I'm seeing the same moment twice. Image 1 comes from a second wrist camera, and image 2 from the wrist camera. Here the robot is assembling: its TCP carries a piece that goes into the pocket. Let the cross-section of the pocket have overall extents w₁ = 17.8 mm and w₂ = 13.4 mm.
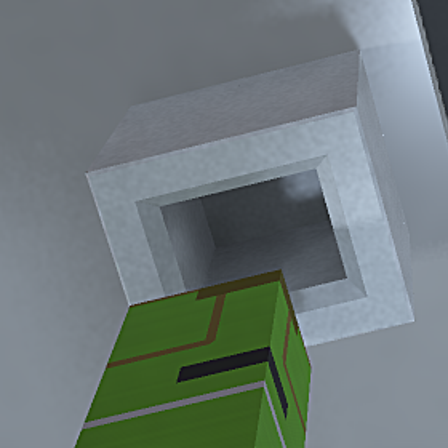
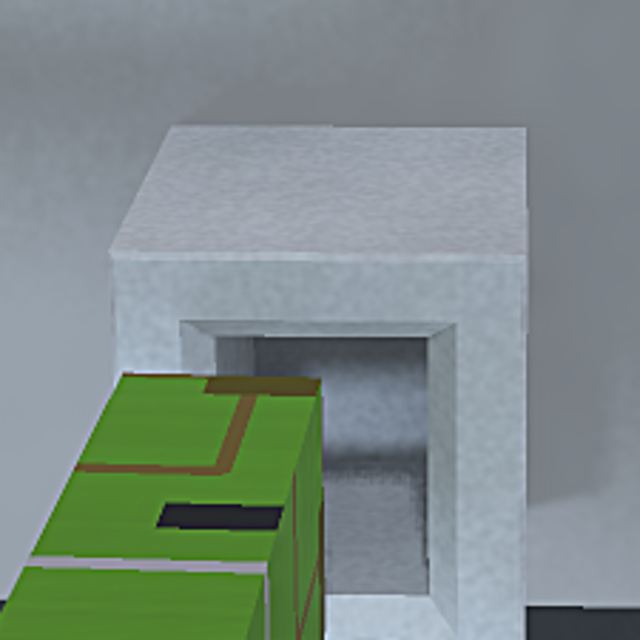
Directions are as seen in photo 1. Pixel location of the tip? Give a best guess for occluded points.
[222, 333]
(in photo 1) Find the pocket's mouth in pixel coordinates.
[252, 249]
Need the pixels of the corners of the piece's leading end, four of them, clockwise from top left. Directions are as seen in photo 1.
[139, 306], [277, 273], [303, 359], [168, 391]
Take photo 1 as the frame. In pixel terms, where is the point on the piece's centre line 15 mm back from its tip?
[202, 417]
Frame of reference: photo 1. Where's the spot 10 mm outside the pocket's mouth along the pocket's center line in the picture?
[242, 290]
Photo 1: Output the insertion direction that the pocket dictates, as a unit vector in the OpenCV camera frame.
[-0.01, -0.22, 0.98]
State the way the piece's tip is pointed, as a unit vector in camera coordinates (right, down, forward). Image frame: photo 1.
[-0.01, -0.25, 0.97]
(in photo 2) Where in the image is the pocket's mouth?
[320, 481]
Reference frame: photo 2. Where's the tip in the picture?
[227, 496]
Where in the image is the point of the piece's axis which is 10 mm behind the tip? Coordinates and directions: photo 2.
[195, 587]
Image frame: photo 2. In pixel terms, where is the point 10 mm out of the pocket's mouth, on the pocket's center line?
[304, 564]
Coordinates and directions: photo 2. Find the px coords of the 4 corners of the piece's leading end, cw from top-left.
[137, 379], [311, 383], [315, 612], [145, 607]
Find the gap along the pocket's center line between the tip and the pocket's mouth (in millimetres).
8.8 mm
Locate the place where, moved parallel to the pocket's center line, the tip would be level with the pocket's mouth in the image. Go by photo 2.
[246, 428]
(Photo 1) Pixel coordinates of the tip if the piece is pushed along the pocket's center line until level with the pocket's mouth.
[232, 294]
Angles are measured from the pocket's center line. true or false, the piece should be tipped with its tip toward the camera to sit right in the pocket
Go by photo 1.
false
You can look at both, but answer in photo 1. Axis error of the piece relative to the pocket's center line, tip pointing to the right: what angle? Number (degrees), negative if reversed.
-1
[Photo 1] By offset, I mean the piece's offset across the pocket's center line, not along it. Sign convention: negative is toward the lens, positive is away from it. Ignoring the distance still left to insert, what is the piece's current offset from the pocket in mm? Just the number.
5.8
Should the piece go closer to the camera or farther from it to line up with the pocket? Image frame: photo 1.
Closer
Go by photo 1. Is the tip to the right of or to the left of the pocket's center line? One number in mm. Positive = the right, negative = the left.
-0.9
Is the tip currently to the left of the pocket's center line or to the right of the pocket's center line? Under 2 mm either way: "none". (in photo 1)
none
